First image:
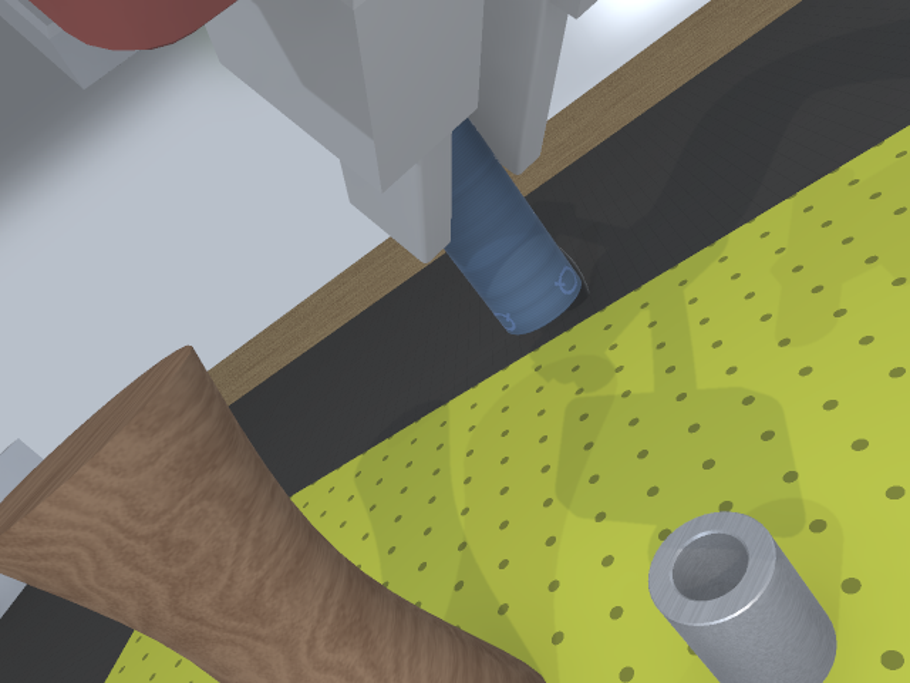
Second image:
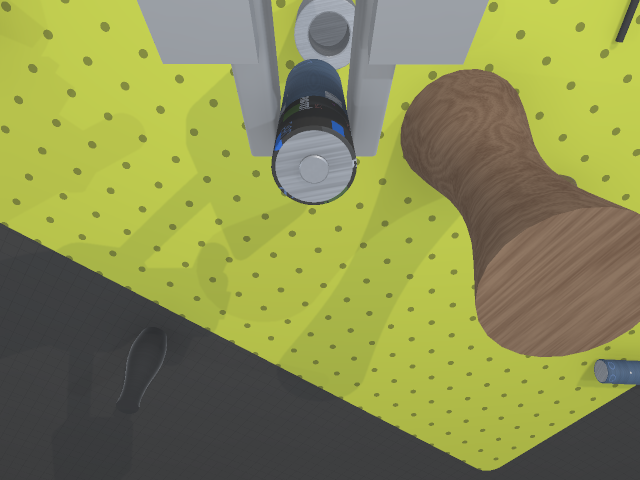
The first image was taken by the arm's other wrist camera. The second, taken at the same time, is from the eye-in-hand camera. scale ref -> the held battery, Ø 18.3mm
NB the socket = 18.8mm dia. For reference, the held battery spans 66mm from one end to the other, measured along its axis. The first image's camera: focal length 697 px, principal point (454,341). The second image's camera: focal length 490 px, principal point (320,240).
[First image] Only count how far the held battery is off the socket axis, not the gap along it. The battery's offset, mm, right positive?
6 mm
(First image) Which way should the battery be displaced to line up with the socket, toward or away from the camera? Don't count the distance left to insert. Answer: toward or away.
toward
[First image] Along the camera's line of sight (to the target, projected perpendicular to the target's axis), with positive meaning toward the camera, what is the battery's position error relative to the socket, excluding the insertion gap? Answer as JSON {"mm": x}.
{"mm": -5}
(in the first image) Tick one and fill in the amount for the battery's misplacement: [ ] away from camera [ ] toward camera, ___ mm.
Away from camera, 5 mm
